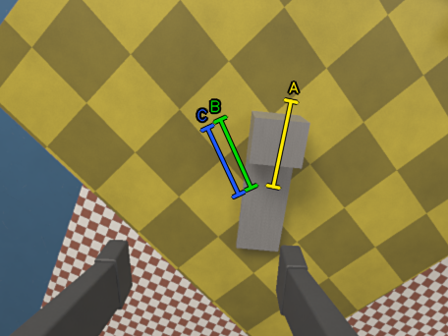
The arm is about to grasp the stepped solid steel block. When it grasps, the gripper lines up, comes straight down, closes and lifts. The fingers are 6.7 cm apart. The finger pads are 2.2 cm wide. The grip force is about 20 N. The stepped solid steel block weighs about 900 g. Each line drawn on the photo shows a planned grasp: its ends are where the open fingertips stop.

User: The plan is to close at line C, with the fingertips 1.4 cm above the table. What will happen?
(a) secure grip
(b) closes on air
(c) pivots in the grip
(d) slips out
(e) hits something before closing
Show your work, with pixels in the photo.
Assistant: Open fingertips: [207, 127] and [238, 194]
Way in: clear.
Between the pads: nothing. They close 0.3 cm short of it.
Answer: b
